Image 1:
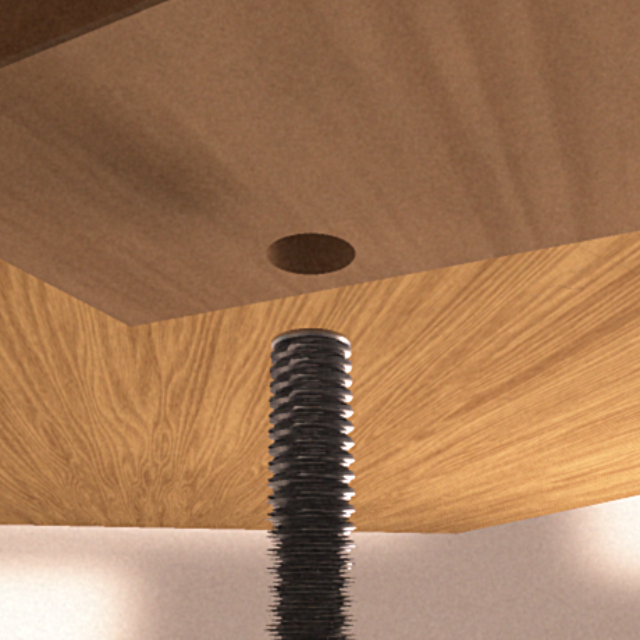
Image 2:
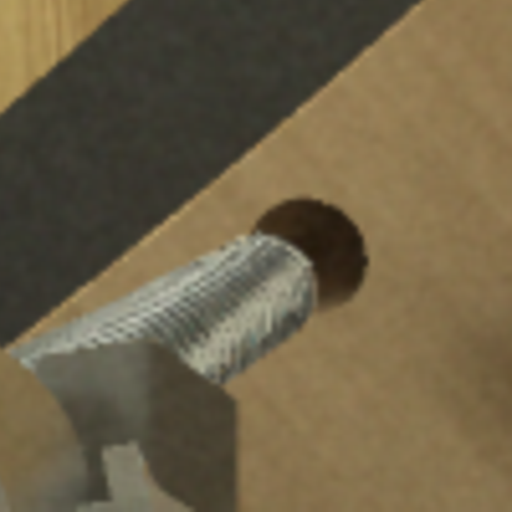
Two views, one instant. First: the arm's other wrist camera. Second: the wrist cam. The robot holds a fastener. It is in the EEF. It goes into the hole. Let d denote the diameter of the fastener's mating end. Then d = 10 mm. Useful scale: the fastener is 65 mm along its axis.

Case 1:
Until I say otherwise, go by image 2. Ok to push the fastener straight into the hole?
Yes. It's lined up and straight, so push it straight in.
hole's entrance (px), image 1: (310, 255)
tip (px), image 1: (310, 341)
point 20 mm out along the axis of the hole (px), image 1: (310, 408)
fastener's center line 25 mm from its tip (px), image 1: (310, 563)
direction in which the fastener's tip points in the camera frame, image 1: [0.00, -0.92, 0.39]
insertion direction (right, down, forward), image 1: [0.00, -0.92, 0.39]
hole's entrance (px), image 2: (306, 256)
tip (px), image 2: (263, 287)
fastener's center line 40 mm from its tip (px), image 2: (52, 412)
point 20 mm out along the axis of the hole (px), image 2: (228, 306)
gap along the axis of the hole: 11.8 mm
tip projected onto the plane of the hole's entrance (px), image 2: (307, 259)
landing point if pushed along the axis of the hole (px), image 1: (311, 254)

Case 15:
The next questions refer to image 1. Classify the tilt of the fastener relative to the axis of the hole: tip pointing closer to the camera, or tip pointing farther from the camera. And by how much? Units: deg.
0°
